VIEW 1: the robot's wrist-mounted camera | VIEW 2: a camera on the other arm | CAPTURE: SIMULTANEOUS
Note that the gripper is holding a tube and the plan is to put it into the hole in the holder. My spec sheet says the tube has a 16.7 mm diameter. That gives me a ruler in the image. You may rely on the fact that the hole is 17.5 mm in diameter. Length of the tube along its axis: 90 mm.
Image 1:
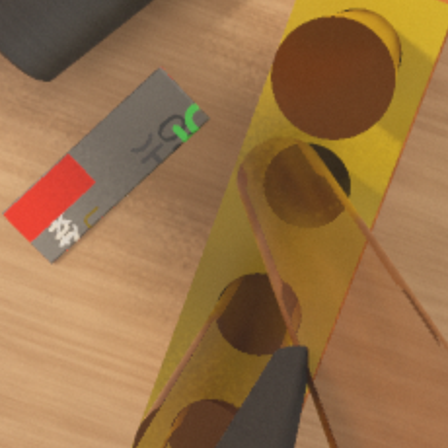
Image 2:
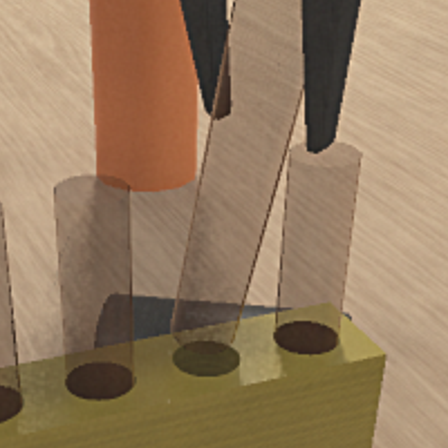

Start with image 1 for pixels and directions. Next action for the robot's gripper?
Swing the tube's back end 19° left and 8° up in the image, pivoting on its tip. Shift the tube 4.5 mm right and 3.0 mm down in the image. Then slide it straight in.
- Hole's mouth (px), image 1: [307, 186]
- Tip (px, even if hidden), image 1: [280, 176]
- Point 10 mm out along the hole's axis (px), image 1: [300, 198]
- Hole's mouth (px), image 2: [206, 358]
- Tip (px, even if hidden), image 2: [202, 331]
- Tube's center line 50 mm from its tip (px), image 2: [238, 182]
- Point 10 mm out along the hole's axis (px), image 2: [207, 324]
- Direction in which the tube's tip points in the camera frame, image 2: [-0.10, 0.54, 0.84]
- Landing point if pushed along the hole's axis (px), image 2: [202, 347]
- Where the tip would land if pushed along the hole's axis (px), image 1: [284, 171]
